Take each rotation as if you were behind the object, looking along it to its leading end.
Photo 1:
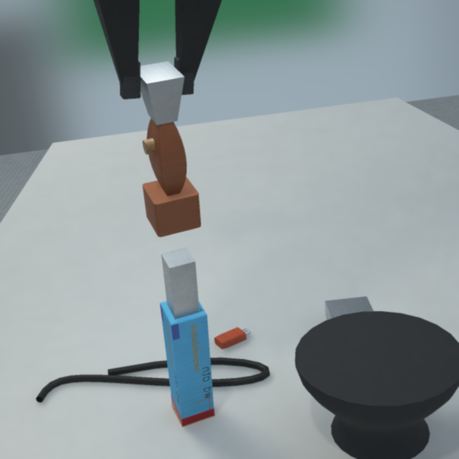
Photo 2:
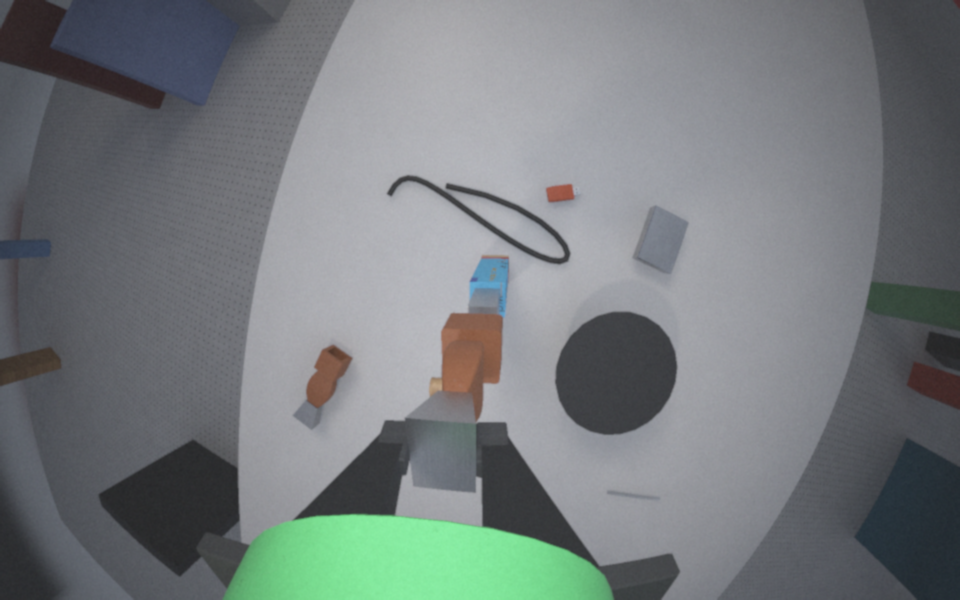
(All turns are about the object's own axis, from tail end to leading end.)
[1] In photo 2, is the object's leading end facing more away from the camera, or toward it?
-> Away
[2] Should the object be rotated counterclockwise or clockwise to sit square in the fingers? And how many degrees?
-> 0°
